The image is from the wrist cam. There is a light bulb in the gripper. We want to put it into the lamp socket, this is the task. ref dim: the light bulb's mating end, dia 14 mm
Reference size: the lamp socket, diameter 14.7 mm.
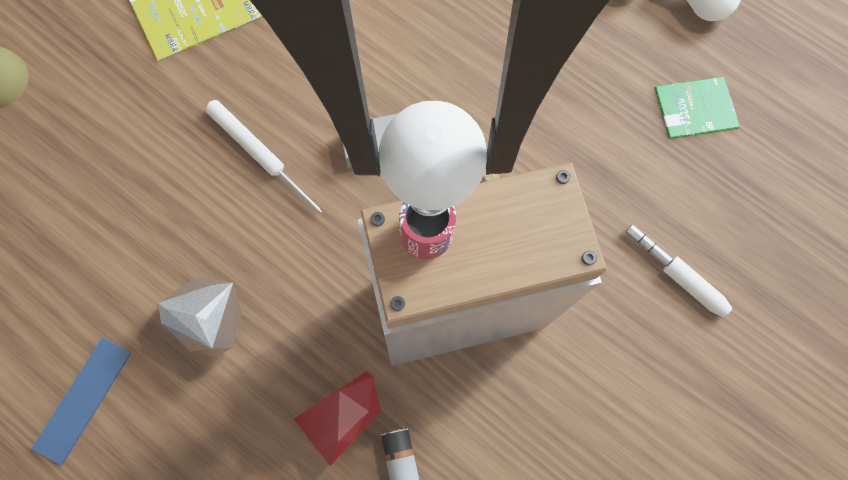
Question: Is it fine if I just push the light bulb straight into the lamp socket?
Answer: Yes. It's lined up and straight, so guide it straight in.

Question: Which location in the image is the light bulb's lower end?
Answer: (429, 195)

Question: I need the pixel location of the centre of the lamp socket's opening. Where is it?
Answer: (427, 216)

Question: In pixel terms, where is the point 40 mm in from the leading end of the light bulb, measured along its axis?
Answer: (433, 142)

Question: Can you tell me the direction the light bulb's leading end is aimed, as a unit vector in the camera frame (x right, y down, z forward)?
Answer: [-0.02, 0.28, 0.96]

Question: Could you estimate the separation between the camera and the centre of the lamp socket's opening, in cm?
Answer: 23.2 cm

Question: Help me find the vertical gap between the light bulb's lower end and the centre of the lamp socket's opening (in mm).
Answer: 21 mm

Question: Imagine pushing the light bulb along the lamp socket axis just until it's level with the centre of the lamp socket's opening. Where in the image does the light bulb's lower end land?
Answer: (427, 217)
